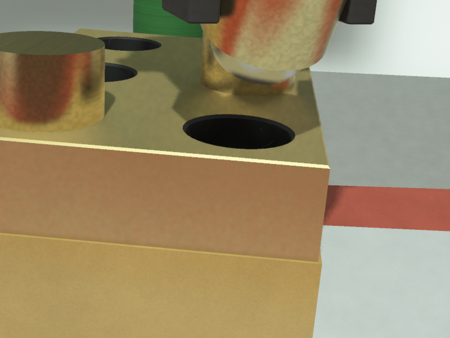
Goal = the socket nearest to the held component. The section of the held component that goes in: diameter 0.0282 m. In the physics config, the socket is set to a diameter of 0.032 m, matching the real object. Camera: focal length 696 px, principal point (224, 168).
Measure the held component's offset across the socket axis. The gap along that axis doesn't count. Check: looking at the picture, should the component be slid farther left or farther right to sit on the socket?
Farther left
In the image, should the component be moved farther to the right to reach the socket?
No
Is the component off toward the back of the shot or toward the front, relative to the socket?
Toward the front
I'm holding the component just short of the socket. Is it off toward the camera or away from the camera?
It's off toward the camera.
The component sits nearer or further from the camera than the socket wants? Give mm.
Nearer, 6.4 mm.
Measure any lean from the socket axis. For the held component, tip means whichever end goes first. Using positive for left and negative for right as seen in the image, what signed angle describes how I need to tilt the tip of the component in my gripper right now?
-10.5°
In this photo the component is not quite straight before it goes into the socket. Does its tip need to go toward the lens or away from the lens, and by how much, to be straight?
Toward the lens, 24.9°
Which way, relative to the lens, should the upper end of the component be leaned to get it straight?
Away from the lens
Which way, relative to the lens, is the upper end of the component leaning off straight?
Toward the lens
